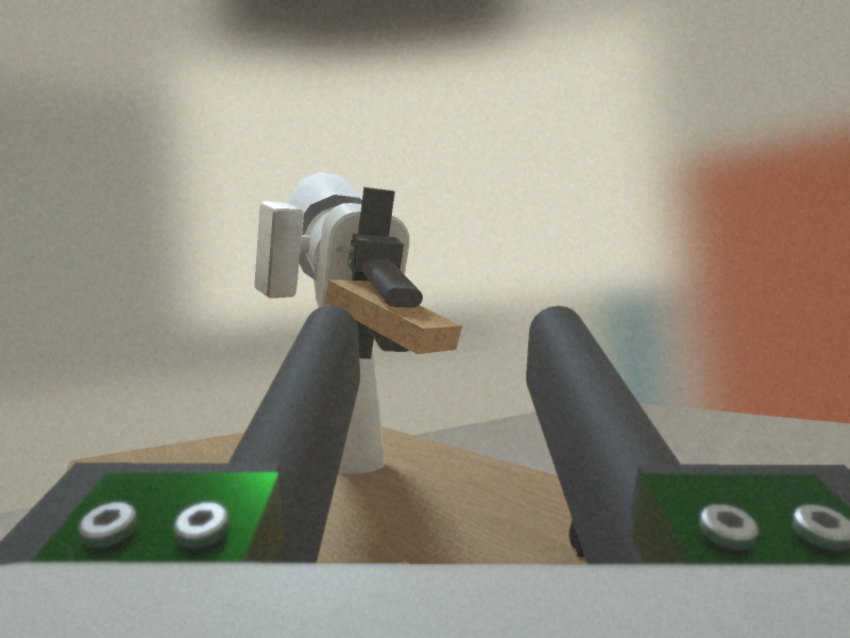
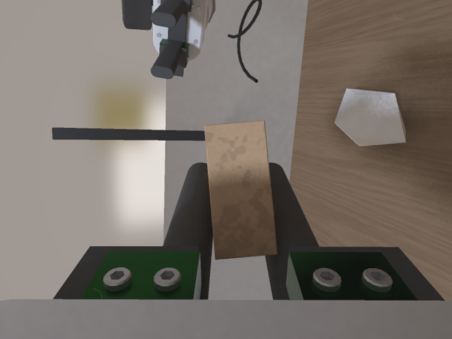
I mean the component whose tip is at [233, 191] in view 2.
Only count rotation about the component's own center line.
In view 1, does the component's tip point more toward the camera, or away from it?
Toward
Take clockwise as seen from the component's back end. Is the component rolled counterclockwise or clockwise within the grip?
Counterclockwise
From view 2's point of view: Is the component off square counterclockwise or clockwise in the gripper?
Counterclockwise
